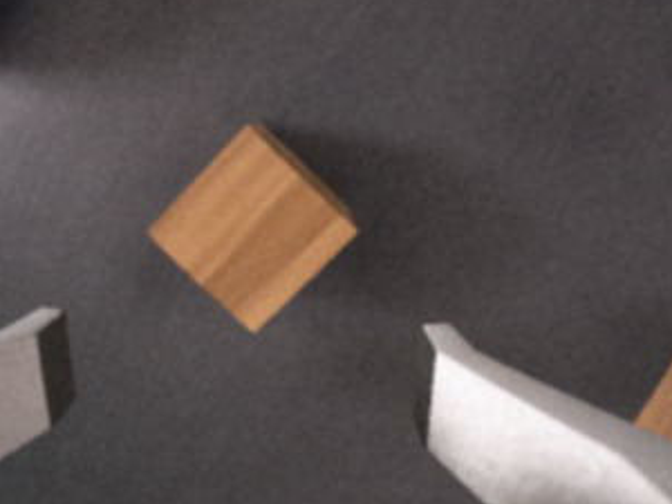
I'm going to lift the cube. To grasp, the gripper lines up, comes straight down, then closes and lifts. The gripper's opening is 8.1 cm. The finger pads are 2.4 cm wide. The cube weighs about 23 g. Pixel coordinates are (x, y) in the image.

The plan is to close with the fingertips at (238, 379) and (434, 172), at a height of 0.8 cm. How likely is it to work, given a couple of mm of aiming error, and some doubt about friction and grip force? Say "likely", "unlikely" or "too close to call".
too close to call
